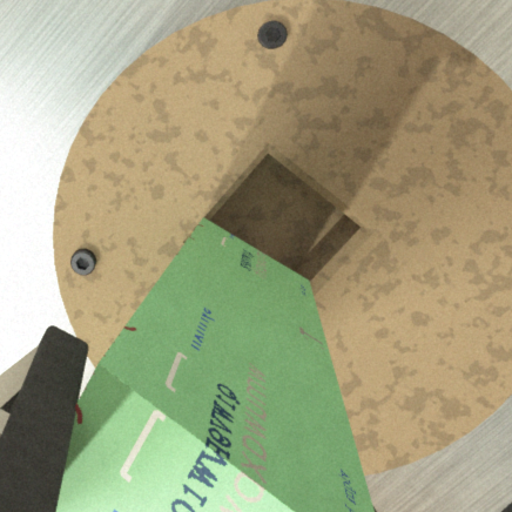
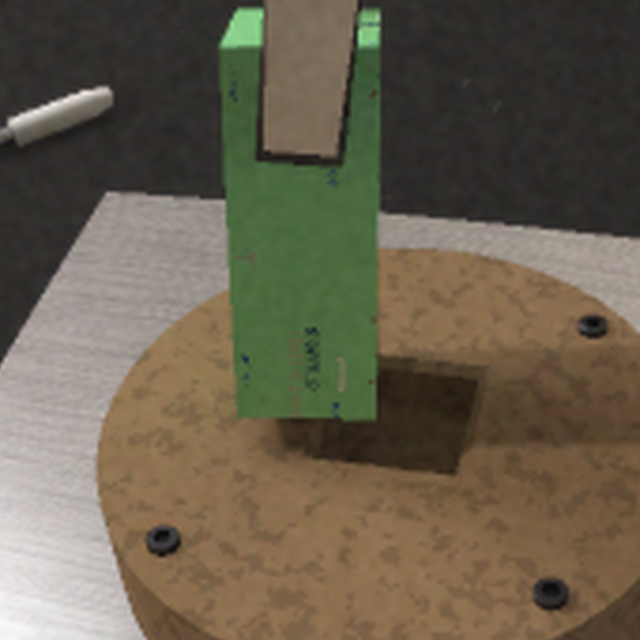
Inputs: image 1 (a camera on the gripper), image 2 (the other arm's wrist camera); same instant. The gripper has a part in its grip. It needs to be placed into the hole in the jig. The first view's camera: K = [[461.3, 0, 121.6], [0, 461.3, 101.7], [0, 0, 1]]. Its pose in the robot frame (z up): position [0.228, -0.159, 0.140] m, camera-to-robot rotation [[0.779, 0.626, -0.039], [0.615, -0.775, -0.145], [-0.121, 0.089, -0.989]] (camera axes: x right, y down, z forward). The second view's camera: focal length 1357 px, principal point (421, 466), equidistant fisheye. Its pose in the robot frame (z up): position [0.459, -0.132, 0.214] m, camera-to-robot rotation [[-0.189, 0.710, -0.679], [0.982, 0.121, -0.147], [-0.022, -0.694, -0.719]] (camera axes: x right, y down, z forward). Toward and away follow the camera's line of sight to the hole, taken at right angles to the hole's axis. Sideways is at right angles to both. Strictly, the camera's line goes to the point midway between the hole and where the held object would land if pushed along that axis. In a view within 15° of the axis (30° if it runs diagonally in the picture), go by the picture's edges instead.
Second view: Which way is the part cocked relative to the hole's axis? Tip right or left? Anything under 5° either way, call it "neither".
neither
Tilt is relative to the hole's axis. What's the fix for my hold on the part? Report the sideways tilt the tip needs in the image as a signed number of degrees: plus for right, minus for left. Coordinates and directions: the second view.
4°
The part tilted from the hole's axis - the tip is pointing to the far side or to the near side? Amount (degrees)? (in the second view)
near side, 13°
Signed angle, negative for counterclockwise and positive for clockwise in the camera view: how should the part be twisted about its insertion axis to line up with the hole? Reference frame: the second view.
12°
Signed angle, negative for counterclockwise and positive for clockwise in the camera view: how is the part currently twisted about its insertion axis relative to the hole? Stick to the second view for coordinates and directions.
-12°
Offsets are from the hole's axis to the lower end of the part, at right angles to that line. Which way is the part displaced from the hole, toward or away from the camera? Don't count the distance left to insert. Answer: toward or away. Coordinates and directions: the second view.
away
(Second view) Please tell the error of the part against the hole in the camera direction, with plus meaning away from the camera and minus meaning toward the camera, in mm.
+5.6 mm
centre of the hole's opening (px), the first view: (277, 235)
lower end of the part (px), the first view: (227, 296)
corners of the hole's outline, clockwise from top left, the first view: (269, 154), (364, 230), (284, 314), (194, 241)
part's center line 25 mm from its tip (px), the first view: (215, 344)
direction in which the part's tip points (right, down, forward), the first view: [0.30, 0.06, 0.95]
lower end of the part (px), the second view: (310, 384)
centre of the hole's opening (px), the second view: (399, 410)
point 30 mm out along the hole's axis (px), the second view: (393, 290)
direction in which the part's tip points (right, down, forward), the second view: [-0.02, 0.84, 0.54]
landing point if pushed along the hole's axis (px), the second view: (311, 398)
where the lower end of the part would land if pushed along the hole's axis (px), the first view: (225, 288)
